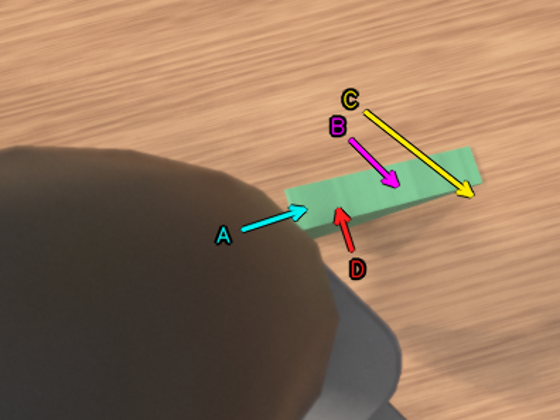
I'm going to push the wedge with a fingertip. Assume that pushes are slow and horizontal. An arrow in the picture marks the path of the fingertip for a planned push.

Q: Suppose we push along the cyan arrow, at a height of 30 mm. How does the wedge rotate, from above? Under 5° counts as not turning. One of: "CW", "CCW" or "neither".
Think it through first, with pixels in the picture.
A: The push goes from [243, 229] to [303, 209].
In the picture, it goes mostly right.
The center of mass is at [363, 197]. Projected to the push's height, it's at [361, 192].
The push's line passes through the center of mass.
Pushing right, through the center of mass, slides it with almost no turn.
Answer: neither
